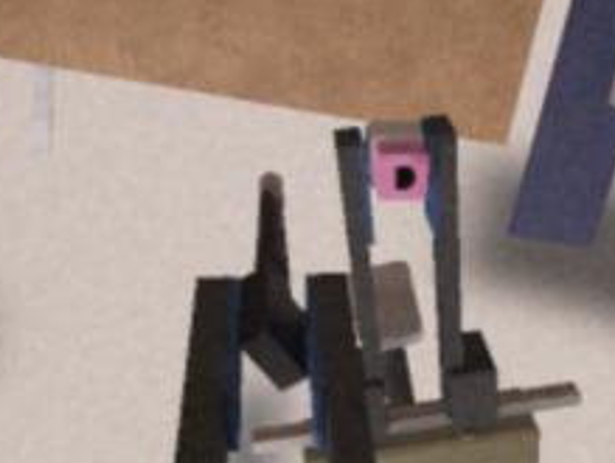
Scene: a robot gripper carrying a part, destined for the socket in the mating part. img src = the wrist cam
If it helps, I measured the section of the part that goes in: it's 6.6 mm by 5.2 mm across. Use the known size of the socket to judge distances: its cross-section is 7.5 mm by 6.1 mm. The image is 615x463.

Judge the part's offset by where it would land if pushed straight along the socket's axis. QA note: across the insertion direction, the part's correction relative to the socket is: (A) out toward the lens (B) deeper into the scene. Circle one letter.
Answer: B
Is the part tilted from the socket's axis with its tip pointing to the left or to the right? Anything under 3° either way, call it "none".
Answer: none
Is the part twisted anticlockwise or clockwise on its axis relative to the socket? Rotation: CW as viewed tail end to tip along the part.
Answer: anticlockwise
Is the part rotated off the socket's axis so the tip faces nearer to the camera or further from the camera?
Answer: nearer
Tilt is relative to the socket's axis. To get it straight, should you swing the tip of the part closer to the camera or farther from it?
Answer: farther
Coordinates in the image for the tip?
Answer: (270, 182)
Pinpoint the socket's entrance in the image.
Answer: (403, 177)
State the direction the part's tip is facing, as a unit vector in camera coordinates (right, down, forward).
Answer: [-0.11, -0.62, 0.78]
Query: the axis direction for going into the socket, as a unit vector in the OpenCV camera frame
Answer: [-0.10, -0.57, 0.82]
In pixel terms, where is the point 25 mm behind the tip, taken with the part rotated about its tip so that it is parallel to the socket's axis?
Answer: (271, 227)
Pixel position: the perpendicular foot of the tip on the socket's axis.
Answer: (408, 191)
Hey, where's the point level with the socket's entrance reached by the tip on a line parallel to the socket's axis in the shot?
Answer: (270, 169)
